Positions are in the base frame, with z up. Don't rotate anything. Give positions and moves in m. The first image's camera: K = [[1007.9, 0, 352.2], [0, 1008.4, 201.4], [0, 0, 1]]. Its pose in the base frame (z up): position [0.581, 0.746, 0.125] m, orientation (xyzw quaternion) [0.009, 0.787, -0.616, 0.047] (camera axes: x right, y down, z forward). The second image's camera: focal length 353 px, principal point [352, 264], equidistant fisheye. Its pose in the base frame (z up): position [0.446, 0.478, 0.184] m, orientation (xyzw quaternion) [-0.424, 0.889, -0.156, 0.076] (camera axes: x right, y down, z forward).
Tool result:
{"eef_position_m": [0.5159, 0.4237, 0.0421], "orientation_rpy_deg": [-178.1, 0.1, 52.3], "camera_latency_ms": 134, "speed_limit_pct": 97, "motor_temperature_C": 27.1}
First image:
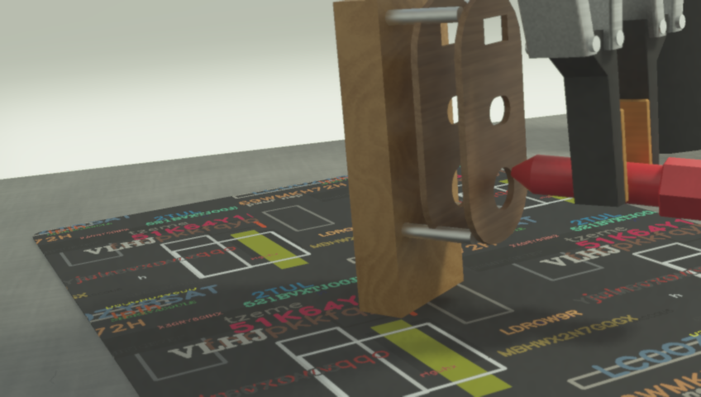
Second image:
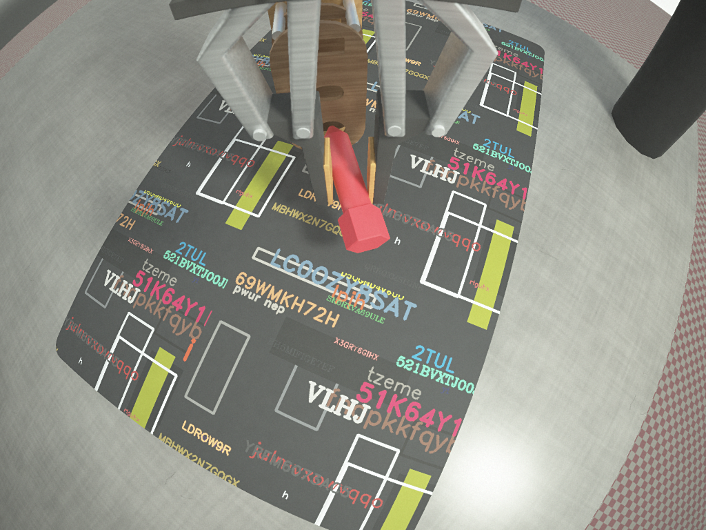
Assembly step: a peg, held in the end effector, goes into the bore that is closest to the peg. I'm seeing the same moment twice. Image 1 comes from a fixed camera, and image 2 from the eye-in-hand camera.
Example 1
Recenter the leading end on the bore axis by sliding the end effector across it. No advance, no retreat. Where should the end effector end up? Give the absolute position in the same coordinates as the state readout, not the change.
[0.5159, 0.4238, 0.0360]
